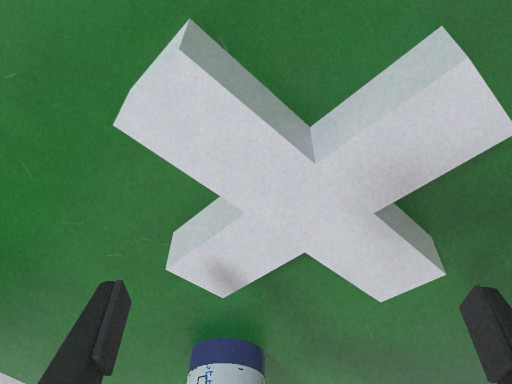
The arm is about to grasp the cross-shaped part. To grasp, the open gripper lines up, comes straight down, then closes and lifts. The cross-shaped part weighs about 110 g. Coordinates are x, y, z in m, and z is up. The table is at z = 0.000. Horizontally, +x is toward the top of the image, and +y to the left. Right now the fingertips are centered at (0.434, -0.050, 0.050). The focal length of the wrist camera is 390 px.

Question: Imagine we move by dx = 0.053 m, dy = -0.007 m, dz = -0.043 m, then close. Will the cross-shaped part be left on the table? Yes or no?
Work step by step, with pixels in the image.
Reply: Open fingertips: (151, 25) and (511, 28)
Their height above the table: 0.007 m
Way in: clear.
The fingers overlap it by 0.012 m from their tips.
They only catch its edge, so the first finger pushes it aside.
Answer: Yes
